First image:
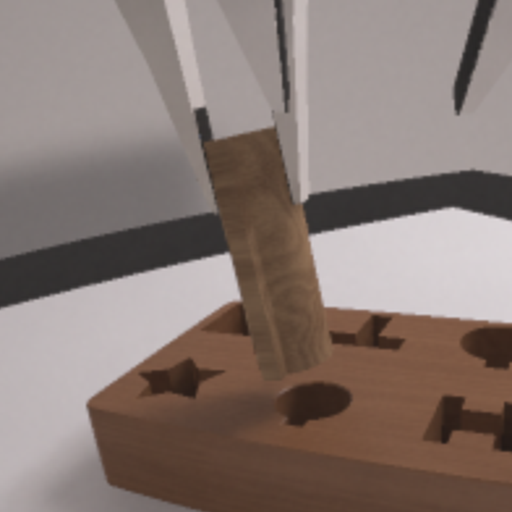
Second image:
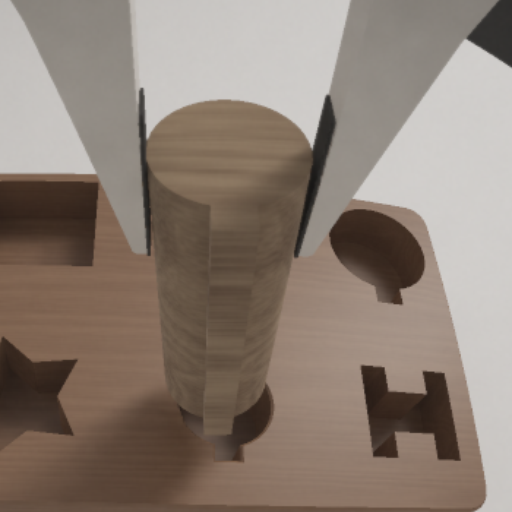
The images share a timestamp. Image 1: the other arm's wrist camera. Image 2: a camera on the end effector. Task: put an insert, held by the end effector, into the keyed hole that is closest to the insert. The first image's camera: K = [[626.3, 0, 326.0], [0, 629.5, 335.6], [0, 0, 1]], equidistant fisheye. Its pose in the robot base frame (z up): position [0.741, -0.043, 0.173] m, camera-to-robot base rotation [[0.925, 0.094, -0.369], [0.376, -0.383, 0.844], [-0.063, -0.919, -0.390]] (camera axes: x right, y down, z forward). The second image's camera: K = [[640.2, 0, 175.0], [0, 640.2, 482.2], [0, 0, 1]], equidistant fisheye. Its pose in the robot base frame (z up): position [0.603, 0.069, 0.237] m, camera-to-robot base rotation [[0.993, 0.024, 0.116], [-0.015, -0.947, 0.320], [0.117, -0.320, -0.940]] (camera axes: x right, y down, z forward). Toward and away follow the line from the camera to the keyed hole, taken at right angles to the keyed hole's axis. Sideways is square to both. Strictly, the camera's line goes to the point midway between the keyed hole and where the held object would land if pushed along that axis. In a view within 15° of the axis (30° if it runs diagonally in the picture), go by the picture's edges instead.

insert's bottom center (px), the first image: (295,357)
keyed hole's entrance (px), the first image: (312,399)
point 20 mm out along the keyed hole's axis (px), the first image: (309,355)
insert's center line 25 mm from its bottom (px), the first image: (281,299)
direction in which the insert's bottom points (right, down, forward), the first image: [0.20, 0.92, 0.34]
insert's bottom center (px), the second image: (215,373)
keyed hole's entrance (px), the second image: (225,401)
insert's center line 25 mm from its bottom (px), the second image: (218,330)
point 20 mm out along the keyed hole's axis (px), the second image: (238,373)
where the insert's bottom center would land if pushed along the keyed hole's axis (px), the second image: (206,398)
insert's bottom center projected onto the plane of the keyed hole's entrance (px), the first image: (299,396)
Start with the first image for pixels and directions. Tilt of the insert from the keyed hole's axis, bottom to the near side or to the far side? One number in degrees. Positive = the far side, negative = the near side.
-3
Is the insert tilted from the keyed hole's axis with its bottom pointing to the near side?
yes
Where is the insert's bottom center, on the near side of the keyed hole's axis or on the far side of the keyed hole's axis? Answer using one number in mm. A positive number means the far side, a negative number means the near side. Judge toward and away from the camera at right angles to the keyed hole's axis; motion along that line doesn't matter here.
3.6
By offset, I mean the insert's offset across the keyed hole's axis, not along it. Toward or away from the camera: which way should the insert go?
Toward the camera
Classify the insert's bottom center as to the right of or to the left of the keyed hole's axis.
left
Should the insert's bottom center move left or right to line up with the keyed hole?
right
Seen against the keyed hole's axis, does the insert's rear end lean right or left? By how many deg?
8 degrees left
